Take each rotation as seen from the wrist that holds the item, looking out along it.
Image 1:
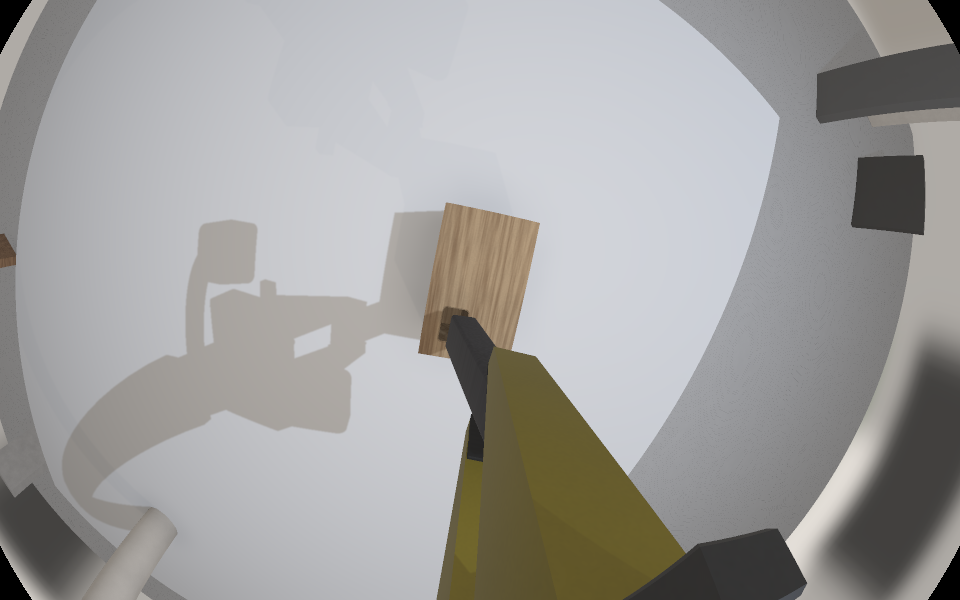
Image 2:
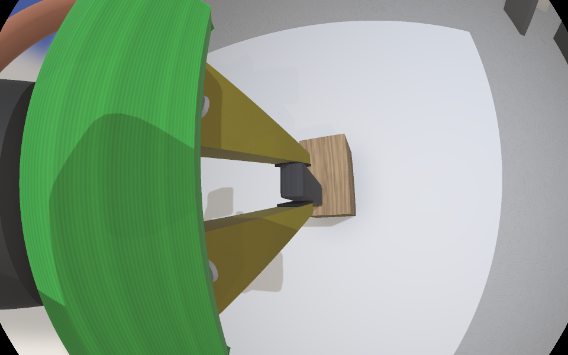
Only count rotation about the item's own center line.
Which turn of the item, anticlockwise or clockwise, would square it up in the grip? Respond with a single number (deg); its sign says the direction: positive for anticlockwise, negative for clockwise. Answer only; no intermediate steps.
0

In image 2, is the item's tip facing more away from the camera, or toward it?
away
